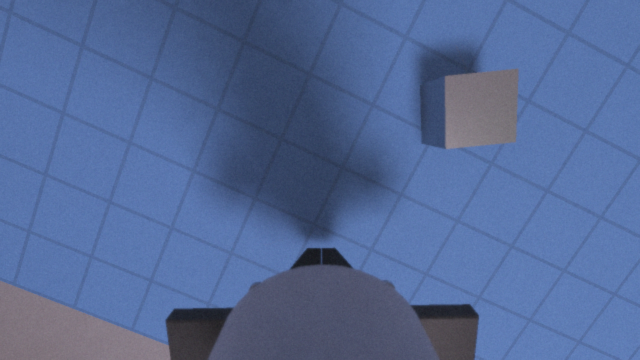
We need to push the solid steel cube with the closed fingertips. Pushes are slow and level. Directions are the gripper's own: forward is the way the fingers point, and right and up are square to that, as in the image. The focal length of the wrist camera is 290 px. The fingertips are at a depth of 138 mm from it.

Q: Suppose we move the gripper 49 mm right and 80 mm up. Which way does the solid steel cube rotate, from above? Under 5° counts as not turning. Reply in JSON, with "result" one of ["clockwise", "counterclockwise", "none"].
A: {"result": "clockwise"}
